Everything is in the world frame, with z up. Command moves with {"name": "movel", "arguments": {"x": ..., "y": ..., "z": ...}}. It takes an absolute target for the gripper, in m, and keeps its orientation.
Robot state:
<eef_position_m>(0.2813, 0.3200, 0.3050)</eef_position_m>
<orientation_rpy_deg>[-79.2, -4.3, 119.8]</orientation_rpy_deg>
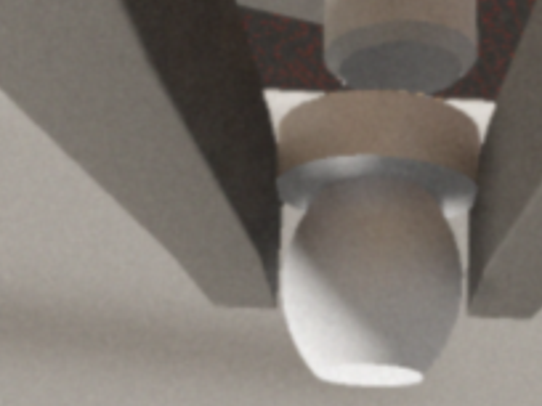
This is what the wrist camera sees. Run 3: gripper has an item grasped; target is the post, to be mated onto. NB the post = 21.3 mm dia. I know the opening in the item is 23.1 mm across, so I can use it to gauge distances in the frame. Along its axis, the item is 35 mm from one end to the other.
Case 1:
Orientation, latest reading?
[-79.2, -4.3, 119.8]
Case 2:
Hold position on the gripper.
{"name": "movel", "arguments": {"x": 0.2813, "y": 0.3200, "z": 0.3050}}
